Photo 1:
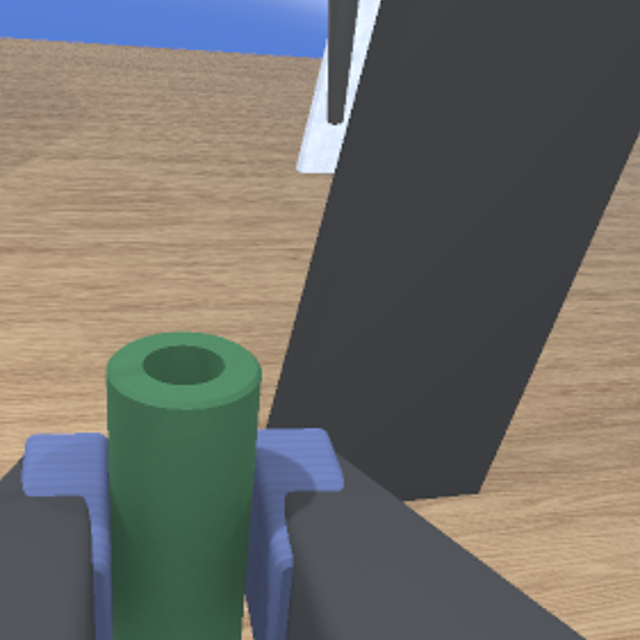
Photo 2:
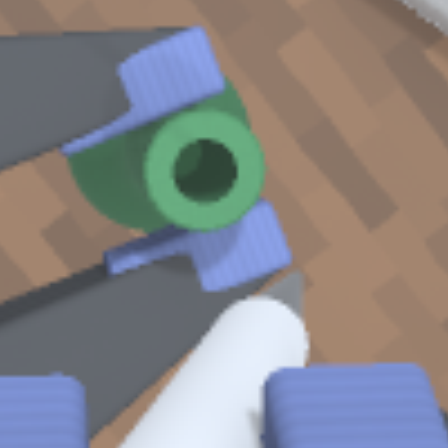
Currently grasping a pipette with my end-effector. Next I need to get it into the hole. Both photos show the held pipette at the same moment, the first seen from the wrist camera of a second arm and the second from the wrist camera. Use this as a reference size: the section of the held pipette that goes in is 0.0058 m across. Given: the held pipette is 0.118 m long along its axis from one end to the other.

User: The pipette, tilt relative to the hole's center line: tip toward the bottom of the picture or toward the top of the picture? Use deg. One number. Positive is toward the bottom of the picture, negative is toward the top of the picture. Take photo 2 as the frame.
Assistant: 0
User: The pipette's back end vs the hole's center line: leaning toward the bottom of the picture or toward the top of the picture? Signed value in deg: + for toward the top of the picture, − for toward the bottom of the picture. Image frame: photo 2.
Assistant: 0
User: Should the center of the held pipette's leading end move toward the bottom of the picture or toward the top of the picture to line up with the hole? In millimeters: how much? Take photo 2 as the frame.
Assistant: 8.9 mm up
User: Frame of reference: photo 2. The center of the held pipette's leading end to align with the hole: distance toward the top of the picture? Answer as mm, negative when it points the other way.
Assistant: +8.9
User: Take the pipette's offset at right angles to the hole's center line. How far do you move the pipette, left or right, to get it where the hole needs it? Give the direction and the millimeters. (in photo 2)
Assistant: 7.3 mm left
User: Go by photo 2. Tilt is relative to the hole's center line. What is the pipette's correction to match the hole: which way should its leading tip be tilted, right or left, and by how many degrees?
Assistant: Left, 11 degrees
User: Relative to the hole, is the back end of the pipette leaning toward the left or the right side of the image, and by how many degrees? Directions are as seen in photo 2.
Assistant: Toward the left side, 11 degrees
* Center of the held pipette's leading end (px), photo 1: [335, 121]
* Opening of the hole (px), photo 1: [183, 364]
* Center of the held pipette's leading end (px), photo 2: [296, 276]
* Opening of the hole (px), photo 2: [205, 171]
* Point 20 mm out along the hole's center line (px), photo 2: [223, 183]
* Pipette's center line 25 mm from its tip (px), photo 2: [279, 308]
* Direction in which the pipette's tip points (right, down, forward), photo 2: [0.21, -0.16, 0.97]
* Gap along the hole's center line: 18.3 mm
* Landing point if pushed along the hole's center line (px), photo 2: [273, 257]
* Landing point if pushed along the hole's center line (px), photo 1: [311, 342]
